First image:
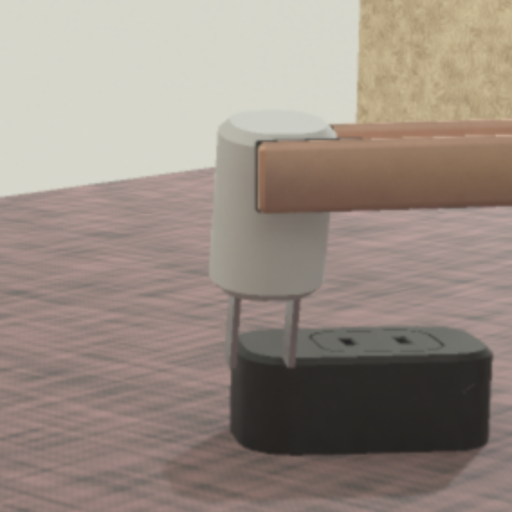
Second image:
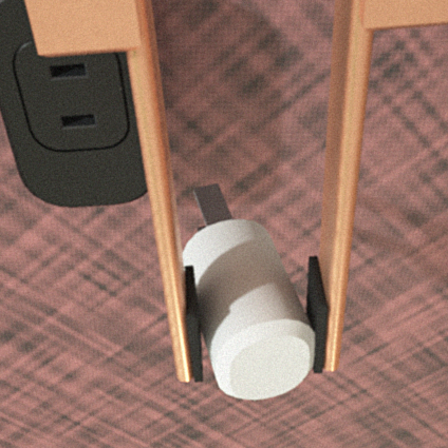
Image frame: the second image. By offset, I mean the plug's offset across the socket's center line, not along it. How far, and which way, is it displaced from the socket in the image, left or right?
32.2 mm right

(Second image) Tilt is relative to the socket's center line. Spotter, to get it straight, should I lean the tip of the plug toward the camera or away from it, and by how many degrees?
Toward the camera, 2°

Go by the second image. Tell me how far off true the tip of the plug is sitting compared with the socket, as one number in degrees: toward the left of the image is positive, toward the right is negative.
11°

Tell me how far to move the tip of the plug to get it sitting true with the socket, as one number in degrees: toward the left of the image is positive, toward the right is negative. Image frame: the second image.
-11°

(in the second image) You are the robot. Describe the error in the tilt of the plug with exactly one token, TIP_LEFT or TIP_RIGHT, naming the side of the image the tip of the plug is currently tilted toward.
TIP_LEFT

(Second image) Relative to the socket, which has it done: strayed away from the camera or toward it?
away

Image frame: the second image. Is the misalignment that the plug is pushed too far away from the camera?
Yes

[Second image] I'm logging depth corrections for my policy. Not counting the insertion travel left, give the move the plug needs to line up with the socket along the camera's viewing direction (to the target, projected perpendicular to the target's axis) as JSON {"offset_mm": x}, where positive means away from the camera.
{"offset_mm": -28.8}
